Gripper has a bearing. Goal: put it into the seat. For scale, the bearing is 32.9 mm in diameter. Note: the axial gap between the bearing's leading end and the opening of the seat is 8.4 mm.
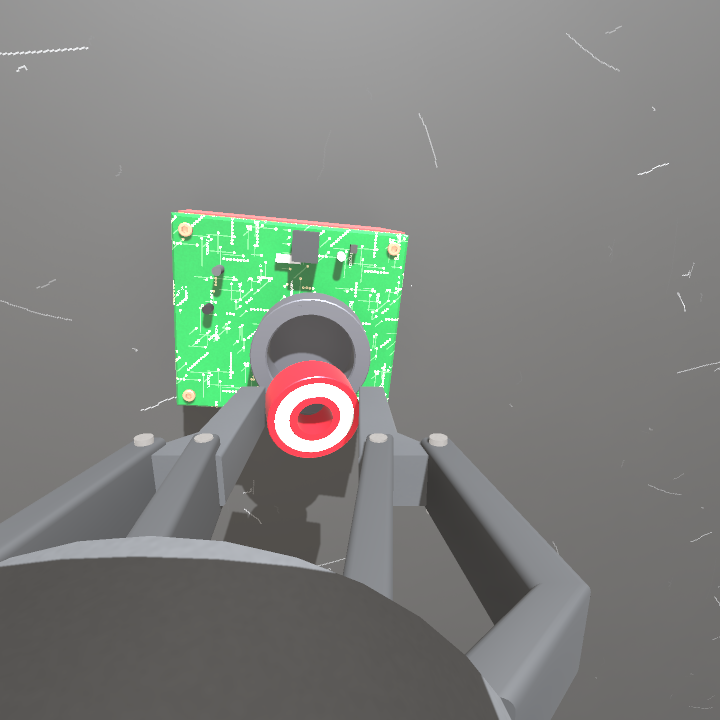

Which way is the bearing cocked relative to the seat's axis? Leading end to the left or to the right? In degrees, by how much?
10° left
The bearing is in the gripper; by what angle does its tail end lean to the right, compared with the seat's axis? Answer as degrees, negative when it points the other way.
10
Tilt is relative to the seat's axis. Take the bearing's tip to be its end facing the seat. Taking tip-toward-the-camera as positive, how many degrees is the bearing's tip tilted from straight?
5 degrees
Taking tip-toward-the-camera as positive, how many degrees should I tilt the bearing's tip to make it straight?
-5 degrees
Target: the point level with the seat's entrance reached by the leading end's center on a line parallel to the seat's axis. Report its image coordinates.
(309, 392)
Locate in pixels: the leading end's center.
(309, 400)
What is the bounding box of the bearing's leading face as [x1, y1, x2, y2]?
[264, 360, 351, 437]
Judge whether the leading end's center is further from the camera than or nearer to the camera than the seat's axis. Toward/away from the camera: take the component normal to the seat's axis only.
Further
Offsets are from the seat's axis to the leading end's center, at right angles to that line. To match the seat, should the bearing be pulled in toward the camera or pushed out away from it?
Pulled in
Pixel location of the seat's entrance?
(310, 358)
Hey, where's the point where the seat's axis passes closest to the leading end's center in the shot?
(310, 365)
